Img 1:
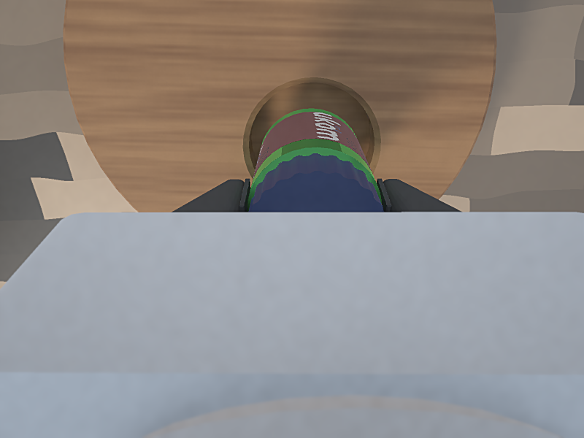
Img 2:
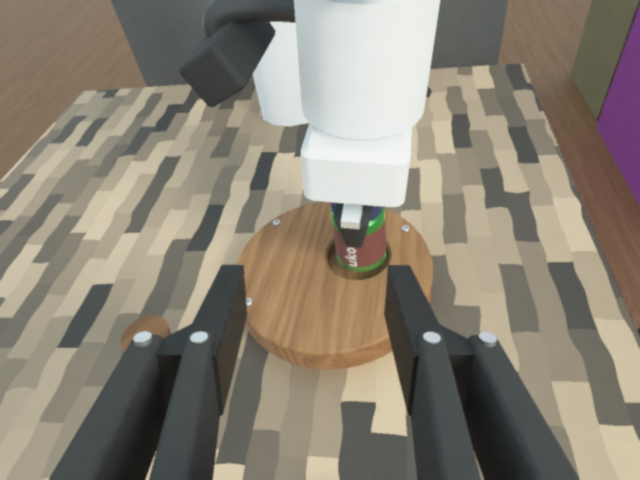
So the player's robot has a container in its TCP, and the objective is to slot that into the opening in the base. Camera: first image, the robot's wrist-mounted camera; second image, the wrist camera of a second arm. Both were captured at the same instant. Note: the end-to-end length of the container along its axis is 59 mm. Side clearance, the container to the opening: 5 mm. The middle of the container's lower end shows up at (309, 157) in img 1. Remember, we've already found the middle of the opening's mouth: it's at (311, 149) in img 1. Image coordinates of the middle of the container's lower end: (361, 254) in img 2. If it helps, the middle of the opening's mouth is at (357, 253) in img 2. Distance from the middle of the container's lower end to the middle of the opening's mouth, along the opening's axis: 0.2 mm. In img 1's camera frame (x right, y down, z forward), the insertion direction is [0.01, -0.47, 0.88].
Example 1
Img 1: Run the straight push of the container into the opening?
Yes. It's lined up and straight, so guide it straight in.
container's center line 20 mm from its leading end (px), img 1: (311, 177)
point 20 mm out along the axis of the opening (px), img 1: (313, 168)
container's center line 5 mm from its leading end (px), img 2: (361, 249)
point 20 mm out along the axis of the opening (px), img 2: (355, 235)
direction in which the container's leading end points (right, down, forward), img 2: [0.12, 0.69, 0.71]
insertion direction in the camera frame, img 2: [0.12, 0.69, 0.71]
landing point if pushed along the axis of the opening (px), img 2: (361, 254)
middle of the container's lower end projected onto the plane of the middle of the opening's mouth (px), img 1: (309, 156)
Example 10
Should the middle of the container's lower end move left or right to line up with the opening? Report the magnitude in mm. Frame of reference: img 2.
3 mm left
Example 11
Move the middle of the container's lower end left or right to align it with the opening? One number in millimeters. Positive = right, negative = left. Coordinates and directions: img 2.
-3
